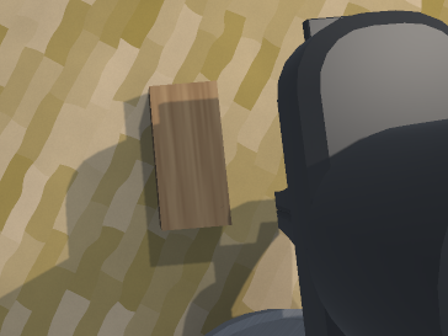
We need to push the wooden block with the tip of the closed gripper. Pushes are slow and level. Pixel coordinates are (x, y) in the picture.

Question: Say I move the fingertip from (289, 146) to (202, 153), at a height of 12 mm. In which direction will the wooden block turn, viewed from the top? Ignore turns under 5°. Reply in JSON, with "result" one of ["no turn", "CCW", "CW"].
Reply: {"result": "no turn"}
